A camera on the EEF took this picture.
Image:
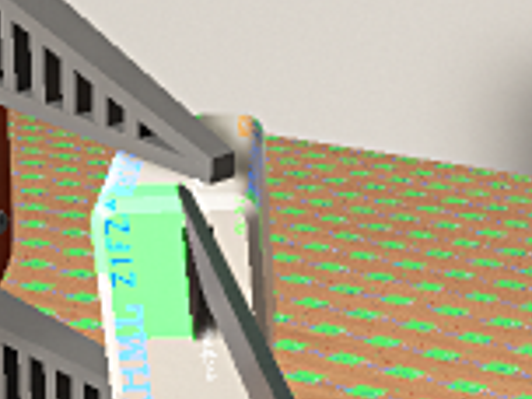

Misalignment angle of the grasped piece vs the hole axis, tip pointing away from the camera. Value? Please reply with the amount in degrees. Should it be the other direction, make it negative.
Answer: 0
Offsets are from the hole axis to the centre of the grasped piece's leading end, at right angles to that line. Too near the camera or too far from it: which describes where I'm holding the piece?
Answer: Too near the camera.
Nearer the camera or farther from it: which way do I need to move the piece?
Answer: Farther from it.
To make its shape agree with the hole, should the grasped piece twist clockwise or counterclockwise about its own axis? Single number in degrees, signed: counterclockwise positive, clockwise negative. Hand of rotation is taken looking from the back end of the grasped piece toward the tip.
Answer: -9
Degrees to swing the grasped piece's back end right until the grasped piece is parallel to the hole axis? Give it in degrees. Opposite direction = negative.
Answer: -13
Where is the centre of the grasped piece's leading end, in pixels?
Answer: (189, 225)
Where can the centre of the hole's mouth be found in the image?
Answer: (202, 284)
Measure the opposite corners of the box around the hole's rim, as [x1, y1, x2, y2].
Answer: [181, 225, 222, 340]
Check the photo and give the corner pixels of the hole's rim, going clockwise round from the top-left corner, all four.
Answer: (181, 226), (213, 225), (222, 339), (192, 340)
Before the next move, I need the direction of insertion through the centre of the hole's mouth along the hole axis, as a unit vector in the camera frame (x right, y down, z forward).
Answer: [-0.10, -0.45, 0.89]
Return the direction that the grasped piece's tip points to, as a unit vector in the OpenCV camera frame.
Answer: [-0.32, -0.48, 0.82]
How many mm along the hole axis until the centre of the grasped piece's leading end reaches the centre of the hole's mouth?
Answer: 10 mm
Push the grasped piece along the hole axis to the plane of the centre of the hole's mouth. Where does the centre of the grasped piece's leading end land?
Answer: (193, 205)
